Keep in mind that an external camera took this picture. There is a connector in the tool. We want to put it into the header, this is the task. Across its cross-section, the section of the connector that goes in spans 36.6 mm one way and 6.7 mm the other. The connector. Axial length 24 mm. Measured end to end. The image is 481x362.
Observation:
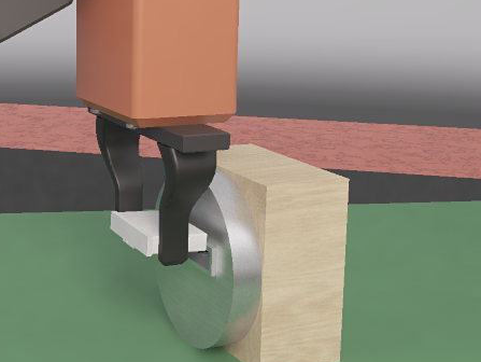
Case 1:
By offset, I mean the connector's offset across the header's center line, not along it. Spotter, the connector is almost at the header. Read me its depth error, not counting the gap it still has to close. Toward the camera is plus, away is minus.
+5 mm
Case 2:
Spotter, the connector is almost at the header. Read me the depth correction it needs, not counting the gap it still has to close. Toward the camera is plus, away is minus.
-5 mm
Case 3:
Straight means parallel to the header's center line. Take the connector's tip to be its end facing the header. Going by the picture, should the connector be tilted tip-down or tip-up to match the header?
tip-up
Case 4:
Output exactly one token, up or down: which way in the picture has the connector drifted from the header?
up
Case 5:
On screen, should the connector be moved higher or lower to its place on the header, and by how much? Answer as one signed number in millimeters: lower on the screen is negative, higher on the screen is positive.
-7 mm
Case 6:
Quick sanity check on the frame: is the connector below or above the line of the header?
Above
